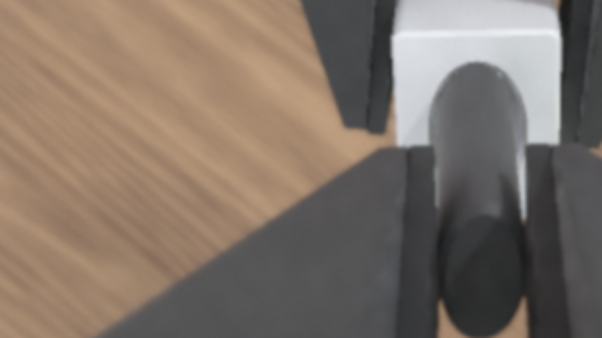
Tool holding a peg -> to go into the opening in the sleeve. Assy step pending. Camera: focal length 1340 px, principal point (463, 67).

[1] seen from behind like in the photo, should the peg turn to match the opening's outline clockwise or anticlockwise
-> anticlockwise
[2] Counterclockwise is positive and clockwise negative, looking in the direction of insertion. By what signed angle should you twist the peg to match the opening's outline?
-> +3°
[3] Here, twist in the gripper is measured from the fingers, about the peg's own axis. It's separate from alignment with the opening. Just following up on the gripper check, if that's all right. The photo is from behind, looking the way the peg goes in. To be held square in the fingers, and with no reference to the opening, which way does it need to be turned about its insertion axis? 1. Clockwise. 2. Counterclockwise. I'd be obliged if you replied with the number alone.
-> 2
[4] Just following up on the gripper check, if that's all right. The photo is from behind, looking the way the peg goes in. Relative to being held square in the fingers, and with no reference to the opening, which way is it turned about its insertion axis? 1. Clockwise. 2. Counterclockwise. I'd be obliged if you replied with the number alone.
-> 1
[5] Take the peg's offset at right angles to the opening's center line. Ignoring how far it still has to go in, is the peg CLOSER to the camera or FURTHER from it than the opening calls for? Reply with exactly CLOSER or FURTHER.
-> CLOSER
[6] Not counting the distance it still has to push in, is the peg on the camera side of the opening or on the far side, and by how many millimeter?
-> On the camera side, 2 mm.
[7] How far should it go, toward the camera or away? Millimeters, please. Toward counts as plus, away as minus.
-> -2 mm
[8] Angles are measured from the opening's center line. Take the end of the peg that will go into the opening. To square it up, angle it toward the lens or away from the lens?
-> Toward the lens
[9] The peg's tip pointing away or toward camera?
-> away
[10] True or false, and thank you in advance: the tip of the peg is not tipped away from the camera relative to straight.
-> False
